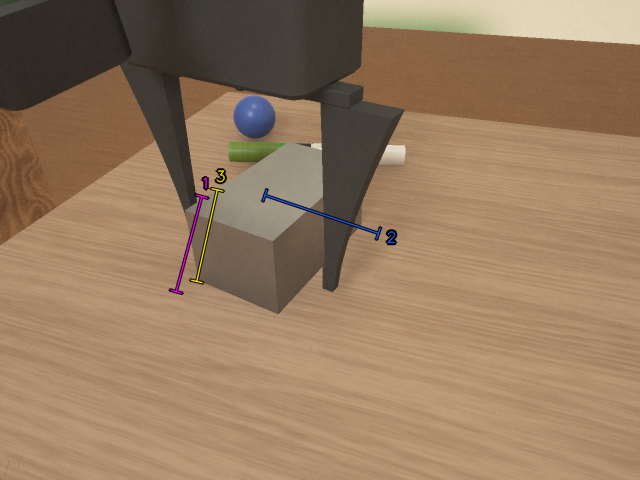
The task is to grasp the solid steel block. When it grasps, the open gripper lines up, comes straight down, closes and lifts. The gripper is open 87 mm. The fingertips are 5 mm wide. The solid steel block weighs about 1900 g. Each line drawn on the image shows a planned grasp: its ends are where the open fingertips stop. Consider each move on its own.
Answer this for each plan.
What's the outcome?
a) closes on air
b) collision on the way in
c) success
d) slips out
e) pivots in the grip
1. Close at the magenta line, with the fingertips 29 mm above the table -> d
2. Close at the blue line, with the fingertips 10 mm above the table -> e
